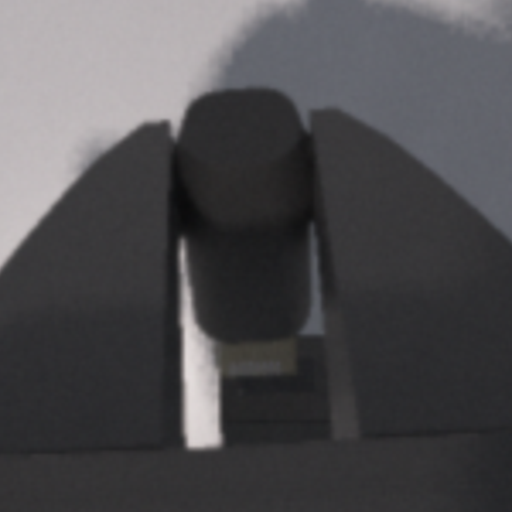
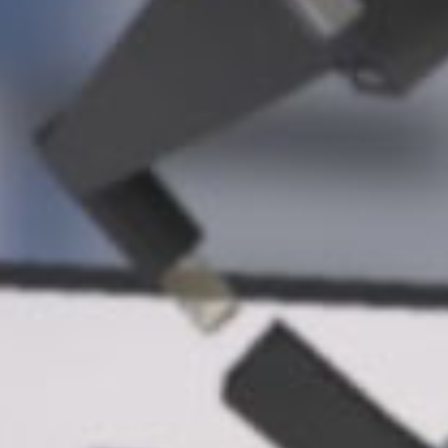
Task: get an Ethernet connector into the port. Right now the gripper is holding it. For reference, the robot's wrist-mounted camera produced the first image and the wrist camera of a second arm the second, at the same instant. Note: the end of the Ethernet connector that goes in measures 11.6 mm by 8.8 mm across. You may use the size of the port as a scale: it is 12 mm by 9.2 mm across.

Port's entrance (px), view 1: (277, 376)
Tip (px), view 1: (254, 357)
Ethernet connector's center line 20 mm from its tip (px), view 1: (249, 279)
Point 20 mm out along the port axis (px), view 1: (277, 288)
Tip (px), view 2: (227, 316)
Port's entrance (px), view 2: (249, 356)
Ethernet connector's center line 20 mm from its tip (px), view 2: (160, 238)
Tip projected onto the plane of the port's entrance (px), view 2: (262, 347)
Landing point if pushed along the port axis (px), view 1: (255, 395)
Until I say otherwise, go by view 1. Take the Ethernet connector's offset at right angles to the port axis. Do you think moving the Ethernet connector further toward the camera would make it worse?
Yes
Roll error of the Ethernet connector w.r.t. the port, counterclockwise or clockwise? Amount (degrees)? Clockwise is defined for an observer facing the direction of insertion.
2.6° counterclockwise
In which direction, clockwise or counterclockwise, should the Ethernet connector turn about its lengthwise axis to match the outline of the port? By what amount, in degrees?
2.6° clockwise
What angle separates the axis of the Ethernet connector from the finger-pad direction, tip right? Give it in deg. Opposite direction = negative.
0.0
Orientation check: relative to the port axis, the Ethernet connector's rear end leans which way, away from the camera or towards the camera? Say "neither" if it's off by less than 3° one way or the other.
Towards
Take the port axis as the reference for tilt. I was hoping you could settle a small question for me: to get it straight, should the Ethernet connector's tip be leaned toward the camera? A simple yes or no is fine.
Yes
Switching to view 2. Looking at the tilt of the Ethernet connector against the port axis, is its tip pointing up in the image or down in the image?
Down
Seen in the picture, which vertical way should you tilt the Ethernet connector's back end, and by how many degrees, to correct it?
Down, 8.6°
